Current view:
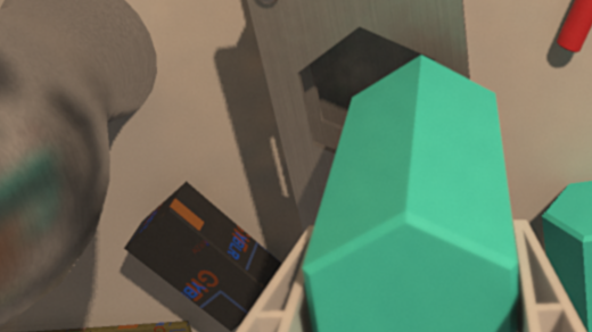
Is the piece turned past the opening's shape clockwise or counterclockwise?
clockwise
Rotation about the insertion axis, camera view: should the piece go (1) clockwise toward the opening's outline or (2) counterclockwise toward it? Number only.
2
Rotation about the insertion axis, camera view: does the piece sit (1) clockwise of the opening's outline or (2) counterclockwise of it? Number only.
1
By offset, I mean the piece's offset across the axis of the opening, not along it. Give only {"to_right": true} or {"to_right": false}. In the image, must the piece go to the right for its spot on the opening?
{"to_right": false}
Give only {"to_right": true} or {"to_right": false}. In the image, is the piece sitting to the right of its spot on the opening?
{"to_right": true}
